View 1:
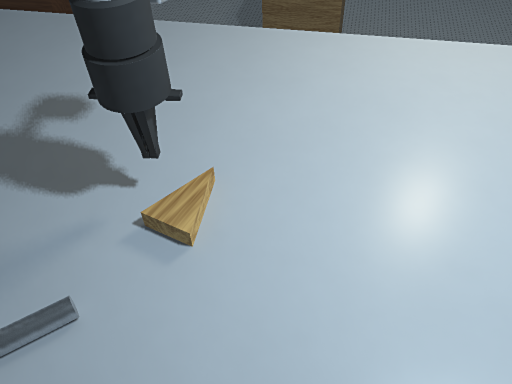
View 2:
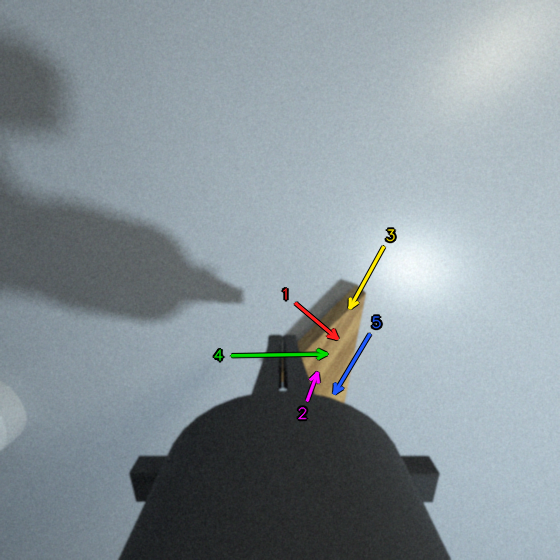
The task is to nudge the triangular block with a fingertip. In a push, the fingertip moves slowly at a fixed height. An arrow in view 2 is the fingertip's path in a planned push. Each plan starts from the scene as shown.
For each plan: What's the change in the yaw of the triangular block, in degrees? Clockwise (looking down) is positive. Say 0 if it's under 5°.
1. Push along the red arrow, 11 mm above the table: 31
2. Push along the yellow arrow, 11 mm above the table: 0
